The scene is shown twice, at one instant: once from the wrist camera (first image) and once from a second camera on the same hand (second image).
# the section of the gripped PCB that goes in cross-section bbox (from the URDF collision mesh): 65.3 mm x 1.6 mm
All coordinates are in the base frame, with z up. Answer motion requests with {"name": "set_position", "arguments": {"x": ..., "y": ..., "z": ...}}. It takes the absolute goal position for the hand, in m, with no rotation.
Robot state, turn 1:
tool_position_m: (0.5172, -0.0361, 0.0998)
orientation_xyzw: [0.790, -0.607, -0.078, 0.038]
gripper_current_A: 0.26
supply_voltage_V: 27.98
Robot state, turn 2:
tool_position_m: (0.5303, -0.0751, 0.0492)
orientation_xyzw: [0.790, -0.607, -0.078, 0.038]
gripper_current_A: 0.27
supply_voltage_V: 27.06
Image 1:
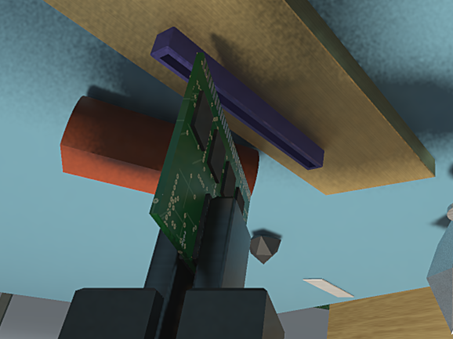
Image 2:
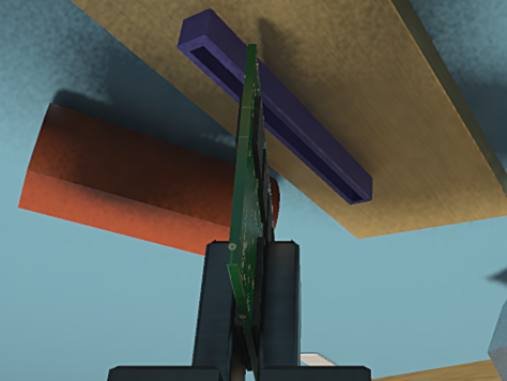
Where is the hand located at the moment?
(0.5303, -0.0751, 0.0492)

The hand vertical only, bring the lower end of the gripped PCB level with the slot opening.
{"name": "set_position", "arguments": {"x": 0.5303, "y": -0.0751, "z": 0.0428}}

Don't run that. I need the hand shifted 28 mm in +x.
{"name": "set_position", "arguments": {"x": 0.5583, "y": -0.0751, "z": 0.0492}}
